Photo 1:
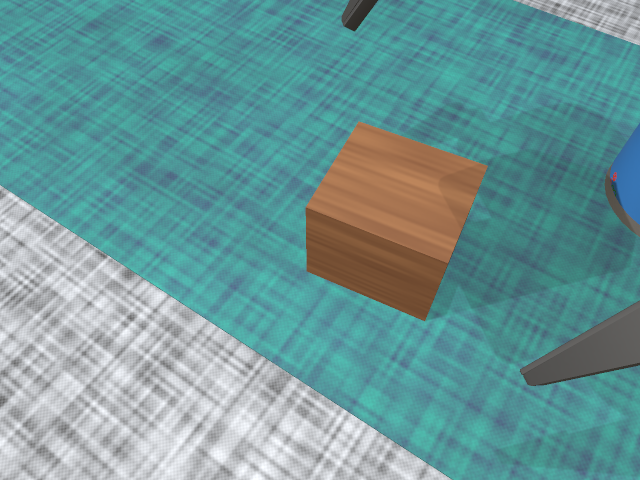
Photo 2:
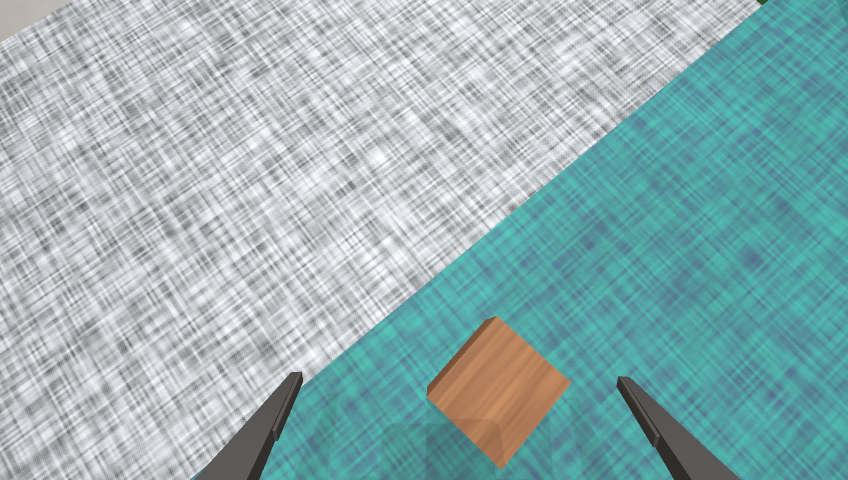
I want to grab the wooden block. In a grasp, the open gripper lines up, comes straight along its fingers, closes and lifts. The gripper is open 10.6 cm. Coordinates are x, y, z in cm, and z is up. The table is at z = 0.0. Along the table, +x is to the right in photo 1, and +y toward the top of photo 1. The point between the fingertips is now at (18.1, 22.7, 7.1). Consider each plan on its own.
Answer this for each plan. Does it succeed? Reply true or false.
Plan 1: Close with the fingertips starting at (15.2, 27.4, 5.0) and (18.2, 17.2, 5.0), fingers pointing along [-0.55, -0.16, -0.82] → false
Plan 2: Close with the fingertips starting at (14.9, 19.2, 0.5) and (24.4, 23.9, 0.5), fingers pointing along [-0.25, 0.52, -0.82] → false
